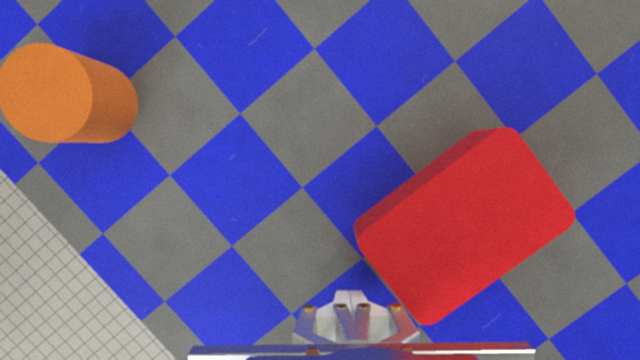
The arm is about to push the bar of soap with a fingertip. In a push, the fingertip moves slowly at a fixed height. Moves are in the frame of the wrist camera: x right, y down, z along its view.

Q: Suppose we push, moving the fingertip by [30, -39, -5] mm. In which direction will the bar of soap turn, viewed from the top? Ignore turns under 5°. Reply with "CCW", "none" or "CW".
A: CW
